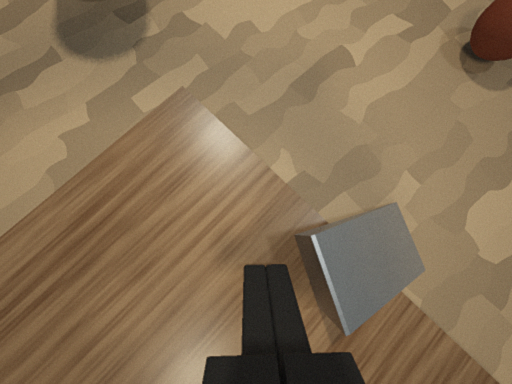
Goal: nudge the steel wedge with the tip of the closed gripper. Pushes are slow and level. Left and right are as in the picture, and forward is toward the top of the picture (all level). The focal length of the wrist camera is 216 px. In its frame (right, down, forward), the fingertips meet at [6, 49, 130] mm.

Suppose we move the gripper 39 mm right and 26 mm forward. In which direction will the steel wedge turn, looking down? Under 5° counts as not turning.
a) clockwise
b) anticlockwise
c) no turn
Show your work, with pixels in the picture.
The push goes from [265, 274] to [326, 229].
In the picture, it goes mostly right.
The center of mass is at [353, 259]. Projected to the push's height, it's at [347, 258].
The push's line passes above the center of mass.
Pushing right, above the center of mass, turns it clockwise.
Answer: a
